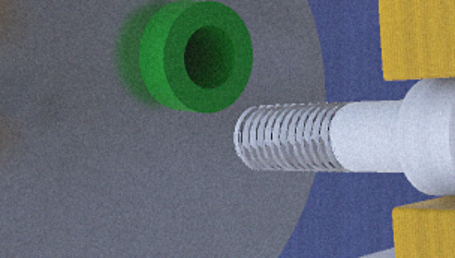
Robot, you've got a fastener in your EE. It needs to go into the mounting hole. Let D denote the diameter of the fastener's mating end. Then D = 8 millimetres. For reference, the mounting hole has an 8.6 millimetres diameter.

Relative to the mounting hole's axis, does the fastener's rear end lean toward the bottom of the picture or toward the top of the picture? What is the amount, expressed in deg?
up, 6°
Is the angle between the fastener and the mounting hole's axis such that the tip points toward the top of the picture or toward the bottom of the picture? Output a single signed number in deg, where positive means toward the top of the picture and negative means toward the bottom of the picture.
-6
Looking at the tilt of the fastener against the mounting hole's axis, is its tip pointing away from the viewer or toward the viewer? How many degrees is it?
away, 1°
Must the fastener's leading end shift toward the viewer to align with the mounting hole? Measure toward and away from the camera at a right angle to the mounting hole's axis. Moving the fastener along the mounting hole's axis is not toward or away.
no
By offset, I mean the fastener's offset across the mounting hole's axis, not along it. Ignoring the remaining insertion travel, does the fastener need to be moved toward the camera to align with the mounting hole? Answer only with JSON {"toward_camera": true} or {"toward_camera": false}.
{"toward_camera": false}
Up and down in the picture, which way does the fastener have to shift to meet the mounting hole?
Up
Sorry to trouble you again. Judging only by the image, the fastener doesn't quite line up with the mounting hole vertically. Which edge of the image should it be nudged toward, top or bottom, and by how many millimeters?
Top, 9.5 mm
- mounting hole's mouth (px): (210, 57)
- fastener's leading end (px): (258, 137)
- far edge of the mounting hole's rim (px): (234, 60)
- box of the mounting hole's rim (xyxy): [184, 25, 234, 89]
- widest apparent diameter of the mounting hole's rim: 64 px
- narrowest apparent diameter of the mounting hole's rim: 51 px
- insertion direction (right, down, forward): [-0.82, -0.08, 0.57]
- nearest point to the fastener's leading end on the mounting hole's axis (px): (301, 64)
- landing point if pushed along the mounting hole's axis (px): (167, 125)
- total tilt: 6°
